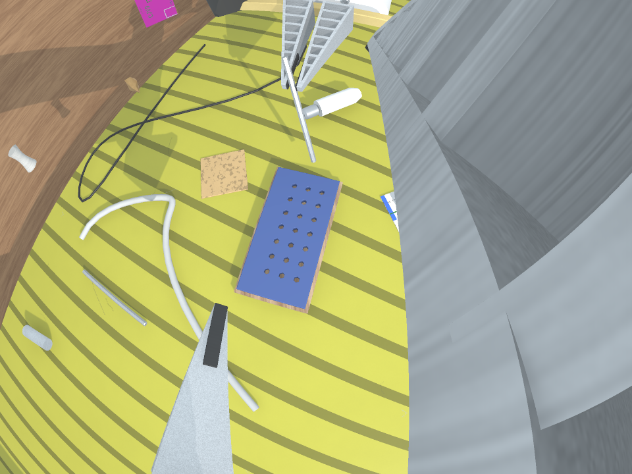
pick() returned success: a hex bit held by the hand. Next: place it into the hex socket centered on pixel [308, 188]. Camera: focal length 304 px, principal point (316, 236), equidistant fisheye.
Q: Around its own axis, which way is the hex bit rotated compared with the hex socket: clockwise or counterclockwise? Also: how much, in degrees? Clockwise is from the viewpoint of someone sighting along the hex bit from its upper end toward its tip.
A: Hard to tell from this view: probably between 36° clockwise and 14° counterclockwise. A closer look or another angle would help.

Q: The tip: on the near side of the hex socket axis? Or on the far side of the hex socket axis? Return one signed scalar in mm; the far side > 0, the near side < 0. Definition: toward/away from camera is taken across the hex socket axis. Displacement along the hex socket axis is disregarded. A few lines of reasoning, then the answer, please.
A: Tip at (313, 161), hex socket at (308, 188)
Gap along the axis ≈ 10.0 mm
Pushed straight in, it lands at (313, 168)
Its miss has a component of 20.2 px to the far side
Scale that way ≈ 1.21 px/mm
Offset = 20.2 / 1.21 = 16.7 mm
Answer: 16.7

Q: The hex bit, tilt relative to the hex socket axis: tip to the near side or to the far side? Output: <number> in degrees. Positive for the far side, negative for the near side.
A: -23

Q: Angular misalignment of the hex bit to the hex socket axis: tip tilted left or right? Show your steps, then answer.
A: Tip at (313, 161)
50 mm back along its center line: (296, 97)
If it were straight, that would be at (314, 114)
The difference has a component of 18.7 px left
At about 1.71 px/mm, that's 18.7 / 1.71 = 10.9 mm
Its upper end leans asin(10.9 / 50) = 13° that way, so its tip points right
Answer: Right

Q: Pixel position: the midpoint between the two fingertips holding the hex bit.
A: (291, 88)

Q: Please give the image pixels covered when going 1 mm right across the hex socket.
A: 1.4

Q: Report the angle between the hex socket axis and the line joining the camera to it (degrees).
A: 27°

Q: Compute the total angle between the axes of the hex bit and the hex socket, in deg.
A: 26°

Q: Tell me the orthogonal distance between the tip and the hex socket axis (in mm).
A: 17.2 mm
